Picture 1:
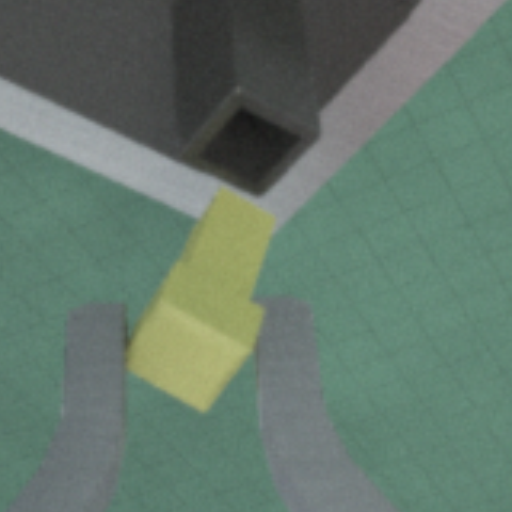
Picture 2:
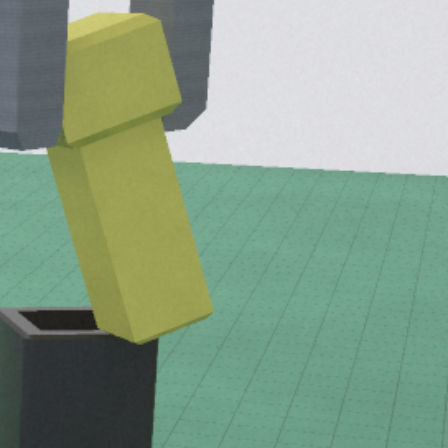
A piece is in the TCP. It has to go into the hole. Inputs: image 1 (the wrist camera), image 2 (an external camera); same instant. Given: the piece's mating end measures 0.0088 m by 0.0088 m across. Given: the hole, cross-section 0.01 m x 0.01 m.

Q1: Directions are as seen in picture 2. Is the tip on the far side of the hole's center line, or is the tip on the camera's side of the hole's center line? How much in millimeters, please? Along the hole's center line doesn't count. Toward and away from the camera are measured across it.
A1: 9 mm to the camera's side
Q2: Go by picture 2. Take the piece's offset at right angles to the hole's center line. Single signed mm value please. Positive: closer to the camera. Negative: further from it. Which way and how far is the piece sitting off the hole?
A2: 9
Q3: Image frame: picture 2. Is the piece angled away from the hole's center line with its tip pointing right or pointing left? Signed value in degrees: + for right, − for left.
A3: 17.9
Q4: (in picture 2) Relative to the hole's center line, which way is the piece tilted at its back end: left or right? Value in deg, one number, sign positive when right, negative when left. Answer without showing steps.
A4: -17.9
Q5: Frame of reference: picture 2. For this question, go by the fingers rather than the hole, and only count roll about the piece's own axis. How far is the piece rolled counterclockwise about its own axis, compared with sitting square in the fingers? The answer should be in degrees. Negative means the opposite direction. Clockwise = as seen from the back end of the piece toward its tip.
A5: -28.8
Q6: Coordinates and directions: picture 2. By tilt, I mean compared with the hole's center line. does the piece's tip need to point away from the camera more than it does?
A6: no
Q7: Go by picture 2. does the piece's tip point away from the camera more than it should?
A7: yes
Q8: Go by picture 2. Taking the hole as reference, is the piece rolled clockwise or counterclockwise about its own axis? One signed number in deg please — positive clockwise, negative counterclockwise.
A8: -7.9
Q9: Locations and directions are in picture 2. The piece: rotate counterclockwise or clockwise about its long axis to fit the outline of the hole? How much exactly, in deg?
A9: 7.9 degrees clockwise
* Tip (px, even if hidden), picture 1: x=234, y=221
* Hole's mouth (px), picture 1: x=249, y=147
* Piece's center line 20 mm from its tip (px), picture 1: x=202, y=305
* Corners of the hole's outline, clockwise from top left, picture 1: x=240, y=106, x=302, y=137, x=257, y=185, x=196, y=156
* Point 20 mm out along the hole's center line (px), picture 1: x=260, y=255
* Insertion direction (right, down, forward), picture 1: [0.00, -0.73, 0.68]
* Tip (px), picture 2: x=156, y=325
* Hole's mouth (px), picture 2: x=74, y=320
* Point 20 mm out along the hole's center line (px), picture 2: x=84, y=134
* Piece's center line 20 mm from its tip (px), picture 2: x=104, y=140
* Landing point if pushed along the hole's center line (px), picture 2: x=155, y=342
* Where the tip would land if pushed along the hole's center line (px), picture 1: x=234, y=212
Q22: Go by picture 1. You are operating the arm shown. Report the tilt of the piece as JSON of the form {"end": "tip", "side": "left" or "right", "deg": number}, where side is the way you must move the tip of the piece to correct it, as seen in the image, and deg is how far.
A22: {"end": "tip", "side": "left", "deg": 13.9}
